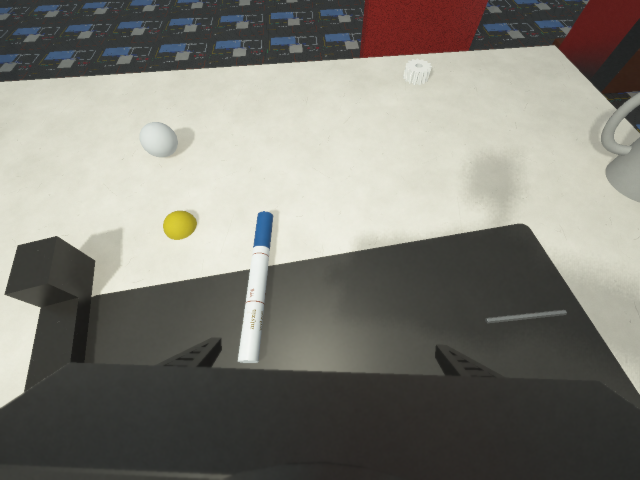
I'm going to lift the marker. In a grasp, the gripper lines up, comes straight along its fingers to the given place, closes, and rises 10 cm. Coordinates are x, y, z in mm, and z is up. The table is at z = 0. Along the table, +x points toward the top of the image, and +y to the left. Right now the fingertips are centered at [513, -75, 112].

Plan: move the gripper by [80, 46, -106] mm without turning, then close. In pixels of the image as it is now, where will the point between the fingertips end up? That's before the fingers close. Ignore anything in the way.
[275, 277]

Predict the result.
It's held firmly, and lifts cleanly.

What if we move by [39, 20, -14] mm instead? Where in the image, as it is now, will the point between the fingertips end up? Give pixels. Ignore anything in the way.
[291, 279]

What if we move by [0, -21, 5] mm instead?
[375, 344]

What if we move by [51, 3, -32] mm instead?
[321, 273]

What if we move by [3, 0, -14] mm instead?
[327, 345]
